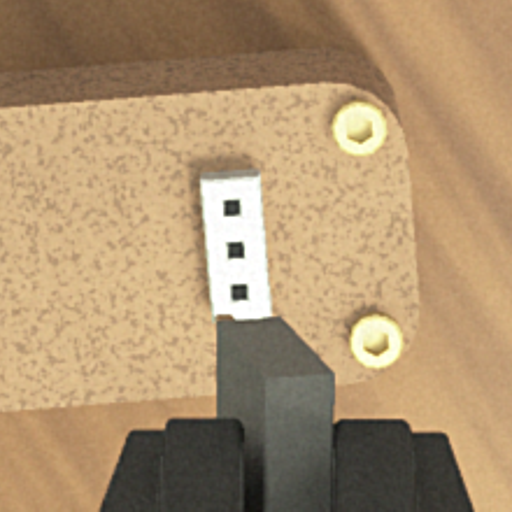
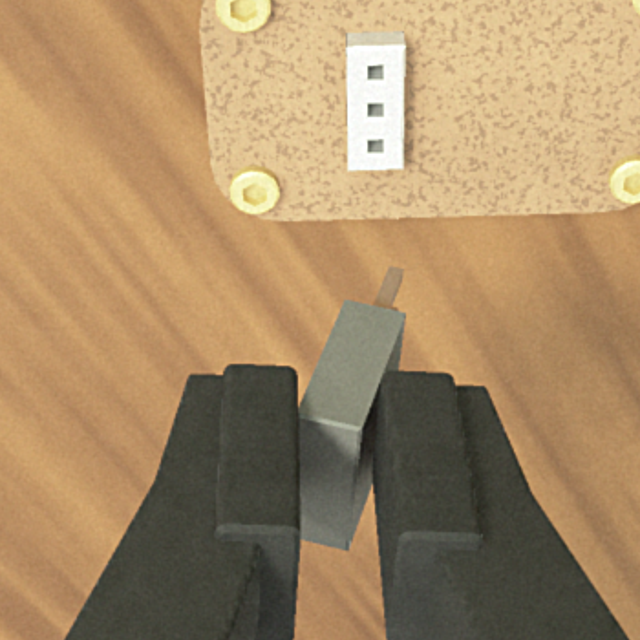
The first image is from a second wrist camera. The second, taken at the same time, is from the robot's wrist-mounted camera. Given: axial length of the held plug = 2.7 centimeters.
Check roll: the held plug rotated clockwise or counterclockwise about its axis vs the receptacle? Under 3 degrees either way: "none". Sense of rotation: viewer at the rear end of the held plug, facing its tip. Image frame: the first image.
clockwise
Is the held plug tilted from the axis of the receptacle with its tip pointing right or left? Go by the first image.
left
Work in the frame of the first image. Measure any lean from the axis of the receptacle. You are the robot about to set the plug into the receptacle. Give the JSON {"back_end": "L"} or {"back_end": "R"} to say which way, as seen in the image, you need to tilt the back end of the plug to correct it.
{"back_end": "L"}
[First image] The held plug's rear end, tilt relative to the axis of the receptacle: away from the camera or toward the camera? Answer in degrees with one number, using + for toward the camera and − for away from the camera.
3.4
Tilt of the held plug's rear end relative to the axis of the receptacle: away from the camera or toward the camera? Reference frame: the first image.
toward
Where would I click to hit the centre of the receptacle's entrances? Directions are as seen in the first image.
(235,250)
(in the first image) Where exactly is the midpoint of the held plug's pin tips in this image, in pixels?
(222,372)
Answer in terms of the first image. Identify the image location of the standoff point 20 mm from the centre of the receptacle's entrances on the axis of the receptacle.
(229,305)
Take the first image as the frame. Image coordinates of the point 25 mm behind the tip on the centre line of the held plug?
(294,464)
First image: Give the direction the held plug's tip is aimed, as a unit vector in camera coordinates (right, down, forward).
[-0.28, -0.08, 0.96]
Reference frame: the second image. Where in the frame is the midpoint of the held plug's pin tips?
(391,312)
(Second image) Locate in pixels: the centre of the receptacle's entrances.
(376,111)
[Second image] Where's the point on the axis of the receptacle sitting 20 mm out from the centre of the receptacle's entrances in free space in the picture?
(382,203)
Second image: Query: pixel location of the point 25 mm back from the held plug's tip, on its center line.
(327,473)
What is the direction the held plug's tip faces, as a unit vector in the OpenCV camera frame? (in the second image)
[0.27, -0.67, 0.69]
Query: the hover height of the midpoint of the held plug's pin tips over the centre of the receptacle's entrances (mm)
40.1 mm
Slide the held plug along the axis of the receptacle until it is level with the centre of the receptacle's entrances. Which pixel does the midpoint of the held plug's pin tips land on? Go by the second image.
(376,111)
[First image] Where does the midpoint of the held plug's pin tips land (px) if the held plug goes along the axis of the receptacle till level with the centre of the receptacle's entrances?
(235,251)
